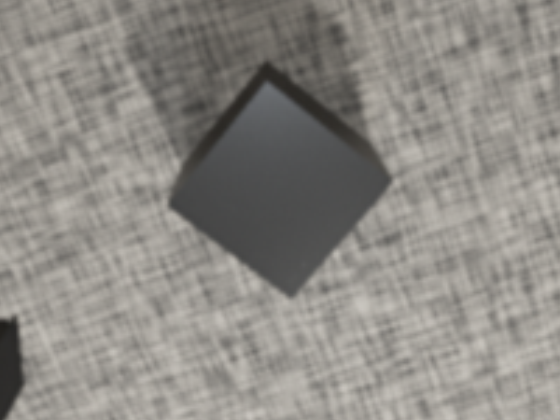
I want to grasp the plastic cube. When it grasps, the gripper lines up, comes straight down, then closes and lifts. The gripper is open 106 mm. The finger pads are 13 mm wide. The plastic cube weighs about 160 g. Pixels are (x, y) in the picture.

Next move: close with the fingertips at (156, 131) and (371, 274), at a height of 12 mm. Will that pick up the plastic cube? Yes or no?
Yes
